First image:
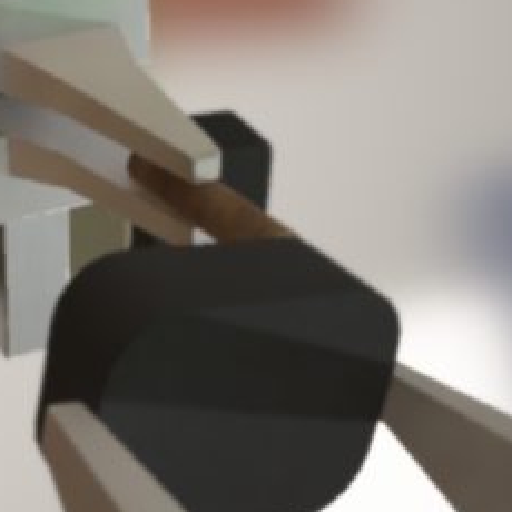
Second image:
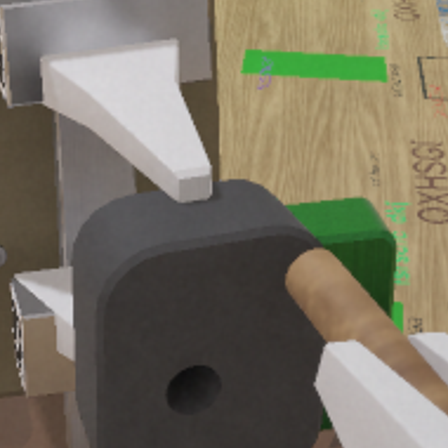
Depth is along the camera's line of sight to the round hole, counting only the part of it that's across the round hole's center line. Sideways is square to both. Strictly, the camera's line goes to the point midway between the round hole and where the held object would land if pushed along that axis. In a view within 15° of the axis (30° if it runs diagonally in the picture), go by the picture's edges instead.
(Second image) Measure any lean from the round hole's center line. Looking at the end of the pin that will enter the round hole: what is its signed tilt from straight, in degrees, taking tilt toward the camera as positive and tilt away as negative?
6°
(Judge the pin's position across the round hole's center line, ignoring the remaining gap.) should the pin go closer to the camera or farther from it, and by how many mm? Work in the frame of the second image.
farther from the camera, 5 mm
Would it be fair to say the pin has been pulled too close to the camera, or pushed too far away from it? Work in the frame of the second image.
pulled
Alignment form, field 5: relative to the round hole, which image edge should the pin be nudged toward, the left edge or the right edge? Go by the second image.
Left edge
